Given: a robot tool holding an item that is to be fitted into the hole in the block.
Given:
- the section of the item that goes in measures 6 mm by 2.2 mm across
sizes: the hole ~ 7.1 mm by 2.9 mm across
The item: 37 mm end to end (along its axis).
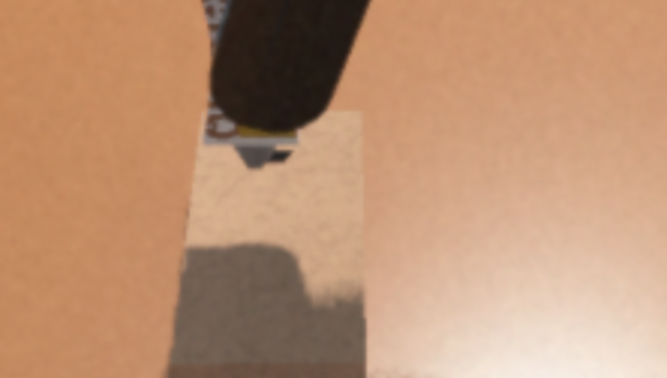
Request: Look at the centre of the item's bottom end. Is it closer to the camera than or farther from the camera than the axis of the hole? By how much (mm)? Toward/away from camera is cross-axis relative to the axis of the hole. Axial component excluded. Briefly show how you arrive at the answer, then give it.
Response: Tip at (255, 167), hole at (268, 156)
Gap along the axis ≈ 9.0 mm
Pushed straight in, it lands at (258, 216)
Its miss has a component of 58.8 px closer to the camera
Scale that way ≈ 4.56 px/mm
Offset = 58.8 / 4.56 = 12.9 mm
So: Closer, 12.9 mm
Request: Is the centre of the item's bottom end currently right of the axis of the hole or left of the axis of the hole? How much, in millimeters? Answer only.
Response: Left, 2.0 mm
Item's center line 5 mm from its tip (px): (253, 138)
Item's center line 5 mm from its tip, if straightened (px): (253, 138)
